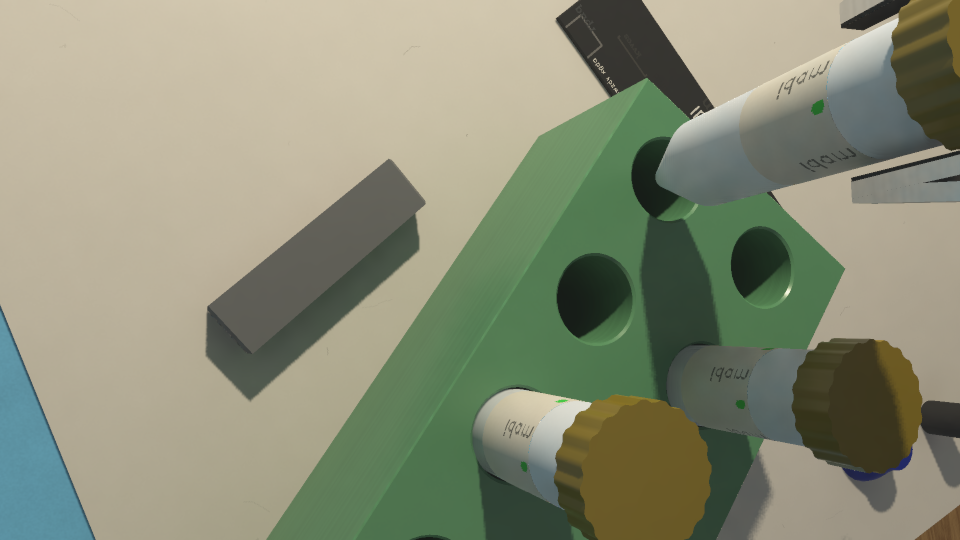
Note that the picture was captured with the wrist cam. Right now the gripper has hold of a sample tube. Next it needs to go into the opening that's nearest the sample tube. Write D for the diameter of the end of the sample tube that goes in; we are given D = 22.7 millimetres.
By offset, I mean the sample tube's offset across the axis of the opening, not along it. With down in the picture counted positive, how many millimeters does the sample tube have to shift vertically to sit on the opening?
0.8 mm
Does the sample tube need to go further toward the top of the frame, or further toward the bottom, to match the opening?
Further toward the bottom
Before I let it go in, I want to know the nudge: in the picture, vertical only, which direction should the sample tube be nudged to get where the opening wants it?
Down
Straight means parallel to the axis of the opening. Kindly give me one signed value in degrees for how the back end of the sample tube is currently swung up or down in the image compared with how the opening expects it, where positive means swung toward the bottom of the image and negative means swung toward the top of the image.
-2°
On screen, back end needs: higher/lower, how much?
Lower, 2°
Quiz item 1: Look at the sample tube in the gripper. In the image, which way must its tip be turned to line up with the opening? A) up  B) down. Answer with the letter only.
A
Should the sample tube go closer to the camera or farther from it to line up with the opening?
Farther
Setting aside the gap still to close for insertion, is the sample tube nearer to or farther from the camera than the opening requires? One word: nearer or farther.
nearer
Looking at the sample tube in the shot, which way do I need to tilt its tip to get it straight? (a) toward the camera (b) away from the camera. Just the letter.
a
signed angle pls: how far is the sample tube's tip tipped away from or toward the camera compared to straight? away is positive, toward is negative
+6°
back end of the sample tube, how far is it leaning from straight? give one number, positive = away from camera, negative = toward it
-6°
